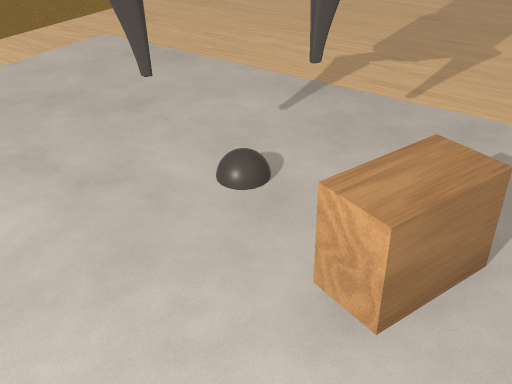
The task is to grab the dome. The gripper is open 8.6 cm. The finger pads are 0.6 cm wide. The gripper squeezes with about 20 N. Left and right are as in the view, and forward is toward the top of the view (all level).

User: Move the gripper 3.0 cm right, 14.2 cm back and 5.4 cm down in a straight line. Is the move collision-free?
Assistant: No.
